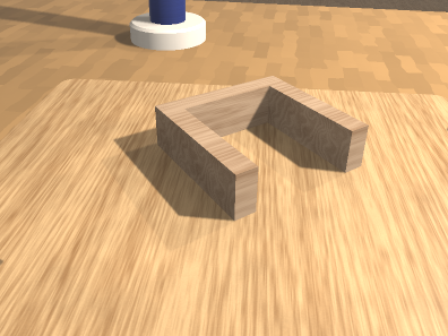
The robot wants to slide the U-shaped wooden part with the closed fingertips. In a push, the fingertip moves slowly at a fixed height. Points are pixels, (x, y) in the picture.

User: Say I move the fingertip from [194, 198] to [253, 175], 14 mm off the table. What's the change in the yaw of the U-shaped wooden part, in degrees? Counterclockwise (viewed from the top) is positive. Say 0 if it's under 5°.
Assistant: 19
